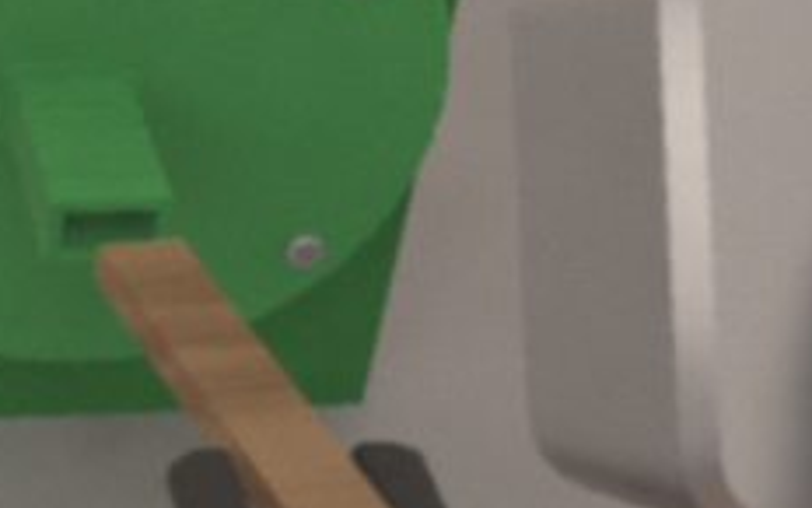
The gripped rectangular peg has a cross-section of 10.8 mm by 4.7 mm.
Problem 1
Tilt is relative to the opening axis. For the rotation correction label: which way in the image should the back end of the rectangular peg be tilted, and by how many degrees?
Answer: Left, 12°

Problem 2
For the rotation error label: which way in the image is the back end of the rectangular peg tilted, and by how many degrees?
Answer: Right, 12°

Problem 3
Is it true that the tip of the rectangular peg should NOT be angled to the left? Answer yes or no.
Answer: yes

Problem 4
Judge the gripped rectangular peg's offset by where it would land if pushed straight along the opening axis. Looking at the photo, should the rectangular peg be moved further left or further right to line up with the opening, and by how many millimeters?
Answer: Further left, 2.3 mm

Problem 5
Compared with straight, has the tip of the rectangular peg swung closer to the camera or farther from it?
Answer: farther

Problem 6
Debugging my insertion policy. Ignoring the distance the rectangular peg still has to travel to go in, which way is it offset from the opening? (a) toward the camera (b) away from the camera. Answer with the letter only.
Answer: a

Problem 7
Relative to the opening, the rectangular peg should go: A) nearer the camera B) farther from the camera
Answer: B

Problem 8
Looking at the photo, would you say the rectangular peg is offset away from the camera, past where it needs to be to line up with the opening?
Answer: No
